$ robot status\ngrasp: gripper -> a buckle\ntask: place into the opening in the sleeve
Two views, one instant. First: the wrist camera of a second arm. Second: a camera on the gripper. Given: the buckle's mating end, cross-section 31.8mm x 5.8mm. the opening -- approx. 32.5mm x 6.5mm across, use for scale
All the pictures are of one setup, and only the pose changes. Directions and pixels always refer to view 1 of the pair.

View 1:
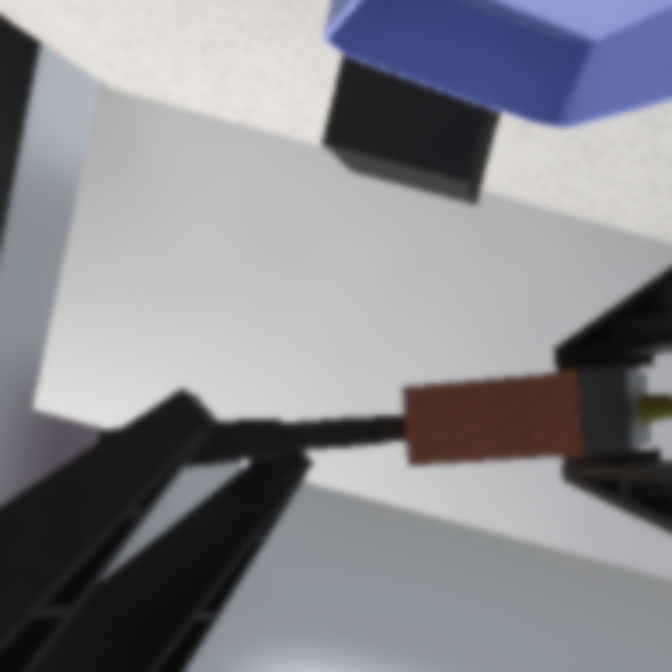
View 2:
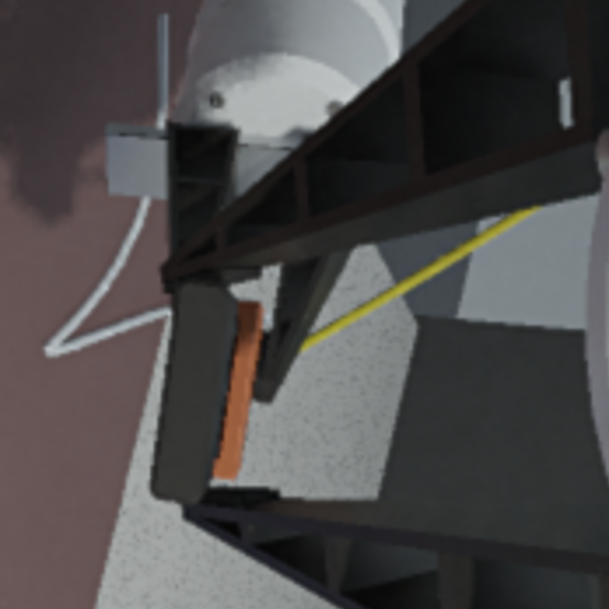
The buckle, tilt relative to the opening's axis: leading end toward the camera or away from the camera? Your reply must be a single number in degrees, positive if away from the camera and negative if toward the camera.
0

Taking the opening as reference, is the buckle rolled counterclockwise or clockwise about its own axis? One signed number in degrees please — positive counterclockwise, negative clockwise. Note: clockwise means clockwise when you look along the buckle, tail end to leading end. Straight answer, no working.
0

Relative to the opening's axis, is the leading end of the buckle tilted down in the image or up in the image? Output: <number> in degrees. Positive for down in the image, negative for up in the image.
0

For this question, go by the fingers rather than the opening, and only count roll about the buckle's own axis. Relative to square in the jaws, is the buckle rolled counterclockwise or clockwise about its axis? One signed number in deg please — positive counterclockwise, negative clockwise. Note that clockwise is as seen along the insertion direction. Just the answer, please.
-13

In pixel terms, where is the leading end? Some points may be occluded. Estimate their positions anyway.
(386,429)

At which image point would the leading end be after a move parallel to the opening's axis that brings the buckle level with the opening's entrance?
(437,425)

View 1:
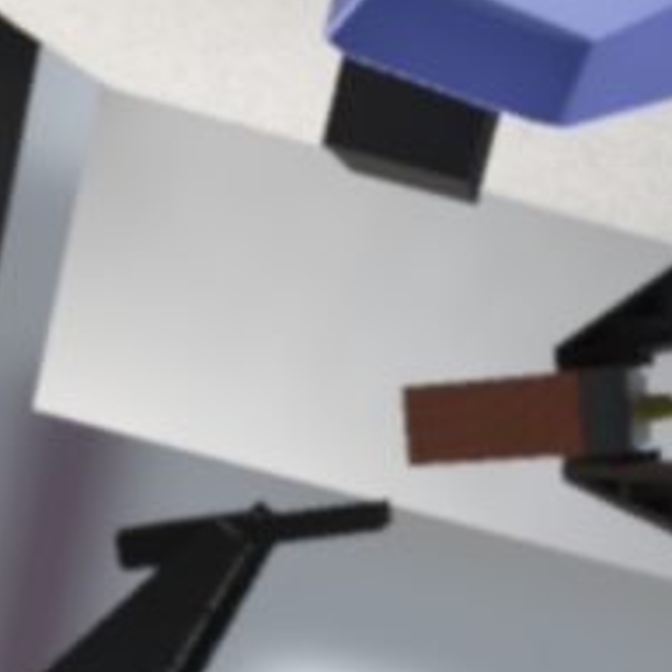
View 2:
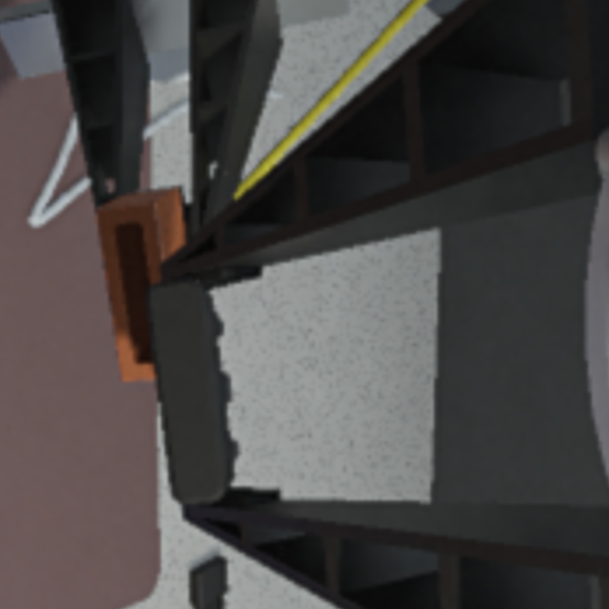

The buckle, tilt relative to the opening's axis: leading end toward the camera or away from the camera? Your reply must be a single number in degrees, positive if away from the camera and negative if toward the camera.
+16

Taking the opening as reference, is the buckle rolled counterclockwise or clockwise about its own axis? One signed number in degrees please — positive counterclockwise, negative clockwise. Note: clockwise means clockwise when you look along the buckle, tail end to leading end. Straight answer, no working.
+2

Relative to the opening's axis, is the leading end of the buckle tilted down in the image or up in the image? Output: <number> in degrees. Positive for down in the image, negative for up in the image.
-4

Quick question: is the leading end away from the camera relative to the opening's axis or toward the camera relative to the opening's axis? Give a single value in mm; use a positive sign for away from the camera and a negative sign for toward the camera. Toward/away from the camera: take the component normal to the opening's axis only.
+19.3

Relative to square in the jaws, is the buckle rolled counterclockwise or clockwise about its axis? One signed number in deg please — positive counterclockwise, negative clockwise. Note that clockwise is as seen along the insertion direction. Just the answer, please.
+2

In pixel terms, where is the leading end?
(386,513)

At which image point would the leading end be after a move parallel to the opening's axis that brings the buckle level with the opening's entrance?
(469,509)
